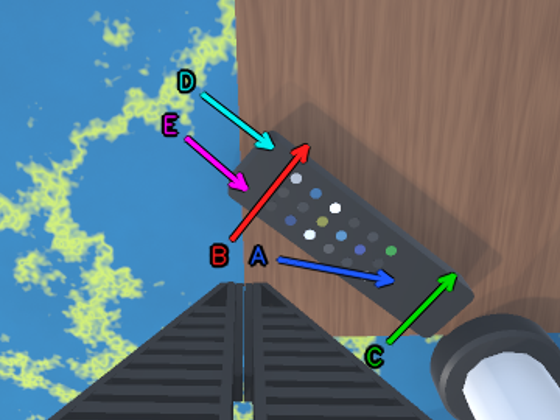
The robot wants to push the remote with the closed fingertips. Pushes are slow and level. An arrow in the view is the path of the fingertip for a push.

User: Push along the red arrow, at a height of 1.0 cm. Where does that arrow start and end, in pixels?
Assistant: From (232, 238) to (306, 147)

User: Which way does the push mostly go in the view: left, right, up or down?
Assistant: up

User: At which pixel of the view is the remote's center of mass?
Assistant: (352, 238)

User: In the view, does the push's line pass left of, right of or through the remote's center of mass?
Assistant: Left of it

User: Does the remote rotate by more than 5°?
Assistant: Yes.
